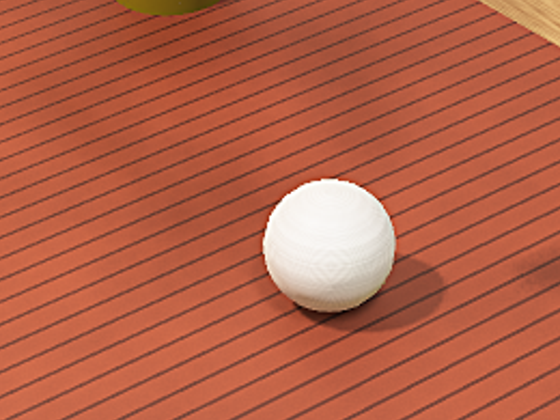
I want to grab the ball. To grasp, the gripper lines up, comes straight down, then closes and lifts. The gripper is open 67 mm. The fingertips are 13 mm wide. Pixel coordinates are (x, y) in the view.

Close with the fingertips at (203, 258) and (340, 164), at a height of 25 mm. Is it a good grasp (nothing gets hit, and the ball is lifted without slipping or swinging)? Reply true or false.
false
